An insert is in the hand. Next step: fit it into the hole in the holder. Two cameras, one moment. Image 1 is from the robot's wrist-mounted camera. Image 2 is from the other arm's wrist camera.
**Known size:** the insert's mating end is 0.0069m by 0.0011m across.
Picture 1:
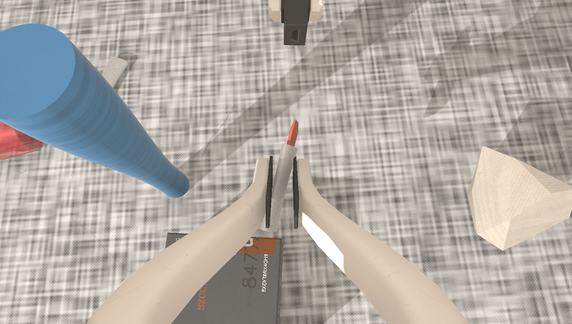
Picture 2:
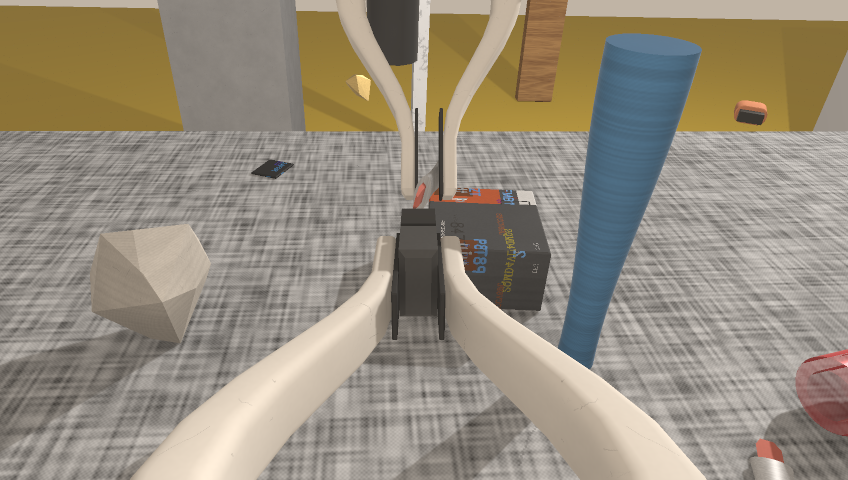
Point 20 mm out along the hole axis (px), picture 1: (294,94)

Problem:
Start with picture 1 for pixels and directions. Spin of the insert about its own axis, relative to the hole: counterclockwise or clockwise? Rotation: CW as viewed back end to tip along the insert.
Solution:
Counterclockwise

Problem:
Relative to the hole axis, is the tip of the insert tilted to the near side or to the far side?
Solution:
Near side
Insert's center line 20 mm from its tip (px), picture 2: (430,184)
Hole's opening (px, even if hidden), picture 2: (418,237)
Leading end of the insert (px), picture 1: (296,120)
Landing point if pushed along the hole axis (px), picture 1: (297,37)

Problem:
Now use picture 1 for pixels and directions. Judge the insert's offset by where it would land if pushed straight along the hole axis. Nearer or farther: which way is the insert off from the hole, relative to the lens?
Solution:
Farther

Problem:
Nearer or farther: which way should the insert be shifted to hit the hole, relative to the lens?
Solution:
Nearer

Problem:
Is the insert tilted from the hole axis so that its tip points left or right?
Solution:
Right

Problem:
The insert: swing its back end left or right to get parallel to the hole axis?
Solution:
Right
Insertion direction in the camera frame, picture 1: [0.02, -0.99, 0.14]
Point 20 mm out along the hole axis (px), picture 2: (418,208)

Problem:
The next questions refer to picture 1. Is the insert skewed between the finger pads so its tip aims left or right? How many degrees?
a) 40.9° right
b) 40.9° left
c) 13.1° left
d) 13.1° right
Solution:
d
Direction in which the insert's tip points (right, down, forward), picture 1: [0.24, -0.97, 0.08]
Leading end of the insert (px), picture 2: (415,201)
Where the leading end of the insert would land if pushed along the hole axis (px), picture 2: (414,242)
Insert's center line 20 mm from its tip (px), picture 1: (281,181)
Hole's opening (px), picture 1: (295,36)

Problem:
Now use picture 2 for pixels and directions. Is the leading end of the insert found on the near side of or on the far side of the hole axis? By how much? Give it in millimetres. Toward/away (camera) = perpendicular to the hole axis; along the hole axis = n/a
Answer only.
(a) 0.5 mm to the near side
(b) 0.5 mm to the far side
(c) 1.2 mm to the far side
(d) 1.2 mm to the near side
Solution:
c

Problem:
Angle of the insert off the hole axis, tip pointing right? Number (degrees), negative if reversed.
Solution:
-13.2

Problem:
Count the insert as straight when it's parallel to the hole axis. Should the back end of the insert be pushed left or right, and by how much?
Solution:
Left, 13.2°

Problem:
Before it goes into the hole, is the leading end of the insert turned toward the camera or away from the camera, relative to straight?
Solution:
toward

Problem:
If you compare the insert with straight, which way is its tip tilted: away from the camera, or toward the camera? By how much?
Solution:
Toward the camera, 3.4 degrees
